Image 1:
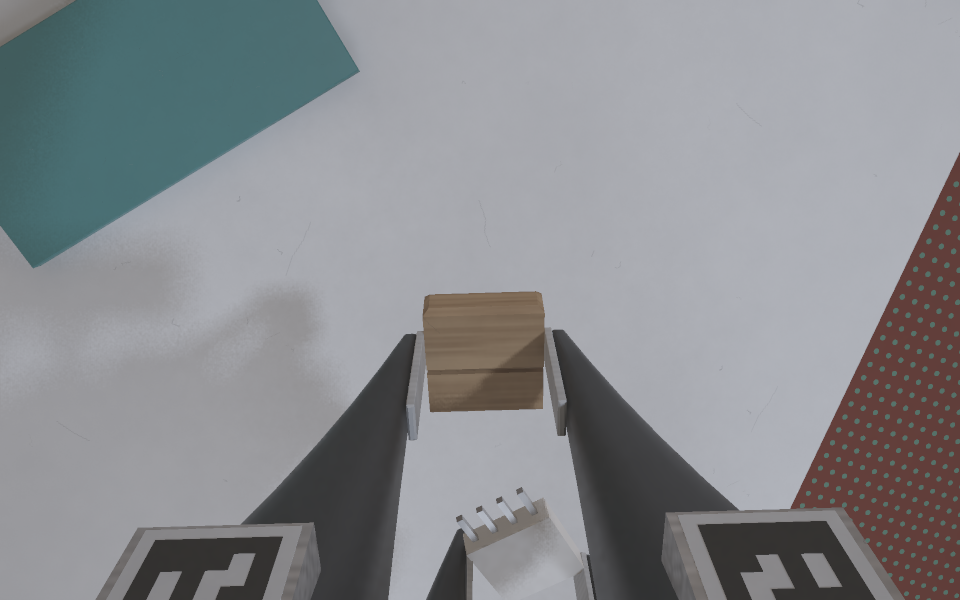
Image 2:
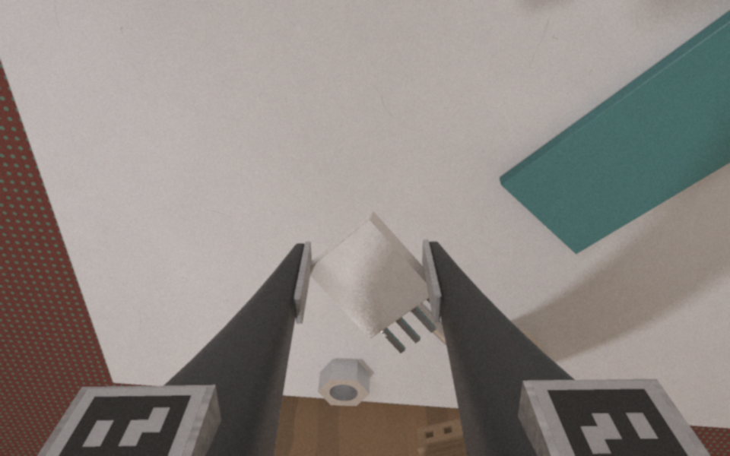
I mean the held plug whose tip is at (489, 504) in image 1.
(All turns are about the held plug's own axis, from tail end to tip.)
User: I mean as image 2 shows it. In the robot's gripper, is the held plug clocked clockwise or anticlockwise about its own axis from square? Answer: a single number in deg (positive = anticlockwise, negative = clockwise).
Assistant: -14
